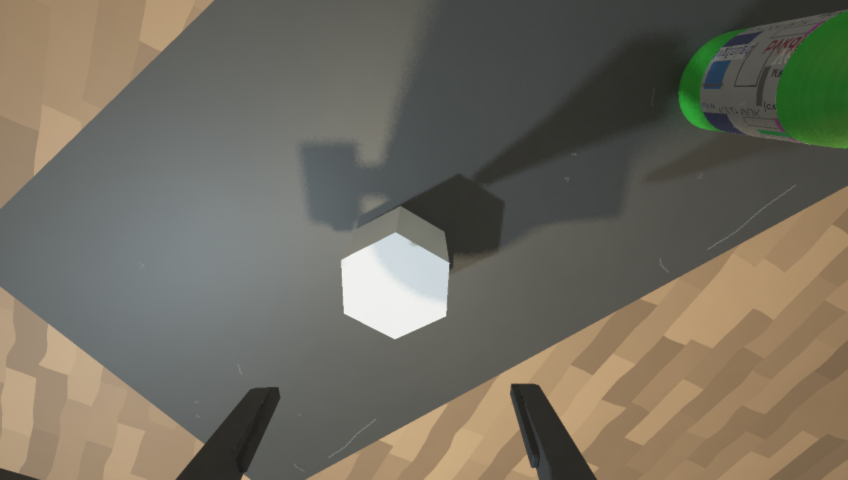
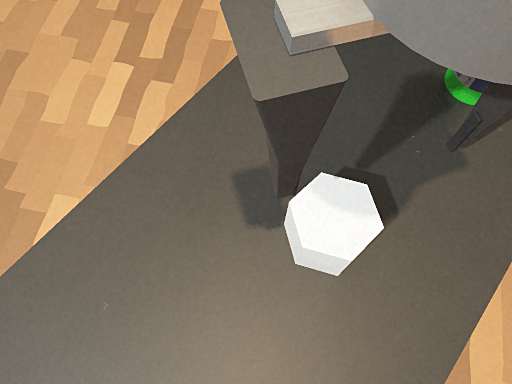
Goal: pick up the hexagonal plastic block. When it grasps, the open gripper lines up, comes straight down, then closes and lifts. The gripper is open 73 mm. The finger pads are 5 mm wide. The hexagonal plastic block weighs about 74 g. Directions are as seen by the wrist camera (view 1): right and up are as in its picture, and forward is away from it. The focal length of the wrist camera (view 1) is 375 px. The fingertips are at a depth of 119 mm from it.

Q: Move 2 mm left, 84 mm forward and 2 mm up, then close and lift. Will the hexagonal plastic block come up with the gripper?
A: No

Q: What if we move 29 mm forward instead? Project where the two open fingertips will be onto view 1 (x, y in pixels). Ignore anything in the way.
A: (308, 362) and (493, 359)

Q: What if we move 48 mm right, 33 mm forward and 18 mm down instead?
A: (429, 403) and (609, 400)

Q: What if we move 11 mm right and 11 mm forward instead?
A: (324, 378) and (535, 375)

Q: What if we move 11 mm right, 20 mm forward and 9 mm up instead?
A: (329, 345) and (526, 342)
